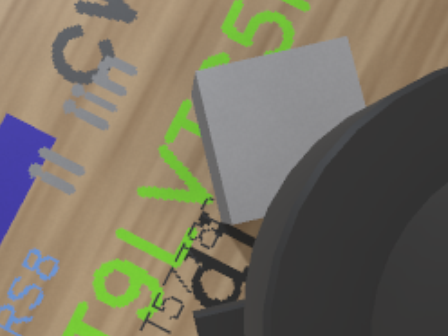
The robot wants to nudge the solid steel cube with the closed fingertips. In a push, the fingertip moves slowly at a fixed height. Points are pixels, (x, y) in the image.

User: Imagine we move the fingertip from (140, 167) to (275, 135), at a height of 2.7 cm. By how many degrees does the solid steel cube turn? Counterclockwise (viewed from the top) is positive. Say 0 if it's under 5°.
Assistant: 0
